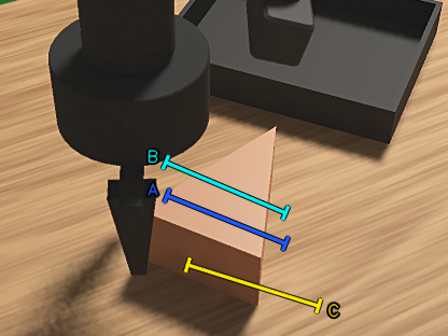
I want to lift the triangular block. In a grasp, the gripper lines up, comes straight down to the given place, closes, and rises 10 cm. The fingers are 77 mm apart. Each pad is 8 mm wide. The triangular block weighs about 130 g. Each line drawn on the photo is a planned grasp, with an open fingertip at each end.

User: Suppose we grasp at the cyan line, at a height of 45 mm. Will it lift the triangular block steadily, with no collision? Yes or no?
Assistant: No
